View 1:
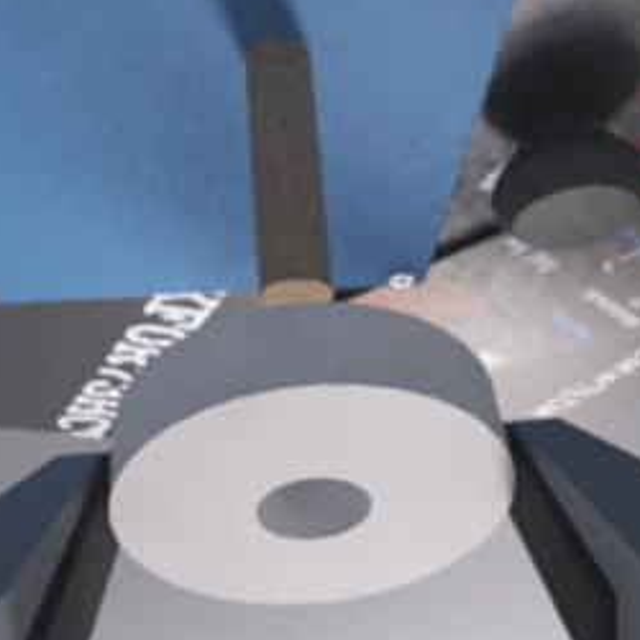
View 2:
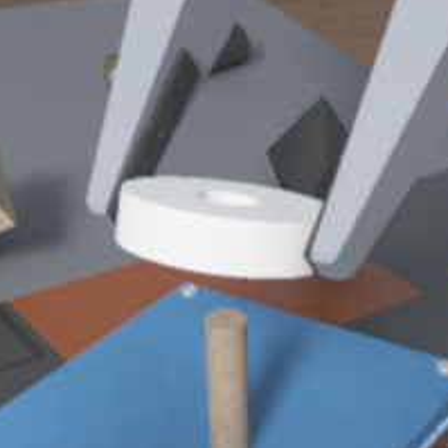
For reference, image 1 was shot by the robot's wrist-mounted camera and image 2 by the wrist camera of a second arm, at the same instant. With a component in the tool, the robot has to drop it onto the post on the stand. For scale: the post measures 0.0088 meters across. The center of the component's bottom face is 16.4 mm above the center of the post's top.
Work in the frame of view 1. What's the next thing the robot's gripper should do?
Tilt the component's rear end 16 degrees away from the viewer, pivoting on its leading end. Then guide it straight on.
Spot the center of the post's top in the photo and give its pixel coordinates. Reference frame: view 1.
(296, 296)
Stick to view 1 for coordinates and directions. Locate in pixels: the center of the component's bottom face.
(305, 428)
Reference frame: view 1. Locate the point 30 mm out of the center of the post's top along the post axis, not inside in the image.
(315, 545)
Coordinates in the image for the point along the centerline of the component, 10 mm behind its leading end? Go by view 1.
(313, 504)
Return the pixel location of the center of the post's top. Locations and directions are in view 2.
(225, 318)
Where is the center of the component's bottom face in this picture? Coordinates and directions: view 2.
(221, 250)
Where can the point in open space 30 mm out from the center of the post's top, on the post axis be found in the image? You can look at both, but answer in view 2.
(221, 186)
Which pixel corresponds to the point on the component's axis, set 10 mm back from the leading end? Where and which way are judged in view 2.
(227, 201)
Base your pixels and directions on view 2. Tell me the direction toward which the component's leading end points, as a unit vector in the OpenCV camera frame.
[-0.11, 0.97, 0.24]
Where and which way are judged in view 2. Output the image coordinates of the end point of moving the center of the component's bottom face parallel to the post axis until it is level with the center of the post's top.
(223, 320)
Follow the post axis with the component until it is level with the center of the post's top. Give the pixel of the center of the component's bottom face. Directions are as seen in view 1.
(296, 299)
